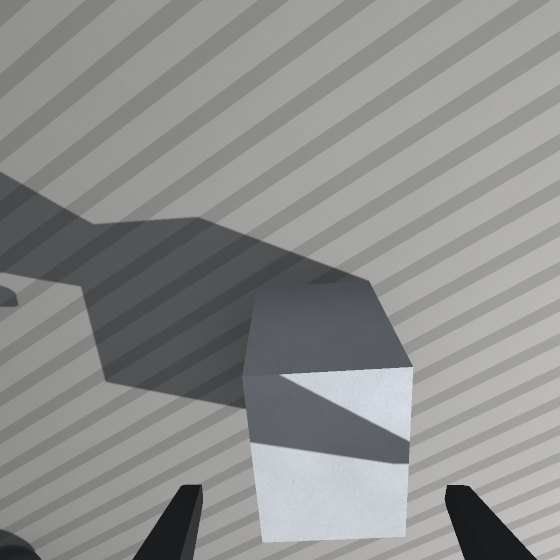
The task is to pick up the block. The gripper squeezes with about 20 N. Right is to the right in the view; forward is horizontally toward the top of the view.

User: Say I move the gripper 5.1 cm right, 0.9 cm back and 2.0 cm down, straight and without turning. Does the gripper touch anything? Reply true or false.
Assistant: true

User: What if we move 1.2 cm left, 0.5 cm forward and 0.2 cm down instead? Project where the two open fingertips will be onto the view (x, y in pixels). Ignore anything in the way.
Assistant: [159, 470] and [401, 470]

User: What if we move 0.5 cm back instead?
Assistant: [203, 504] and [443, 504]

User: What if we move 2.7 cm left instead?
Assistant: [103, 490] and [344, 490]

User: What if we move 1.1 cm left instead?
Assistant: [163, 490] and [406, 491]

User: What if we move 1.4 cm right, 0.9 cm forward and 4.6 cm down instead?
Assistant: [261, 368] and [442, 368]

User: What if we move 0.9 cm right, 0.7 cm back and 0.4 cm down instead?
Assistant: [239, 499] and [470, 500]

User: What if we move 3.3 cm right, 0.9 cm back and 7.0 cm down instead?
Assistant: [308, 373] and [461, 373]
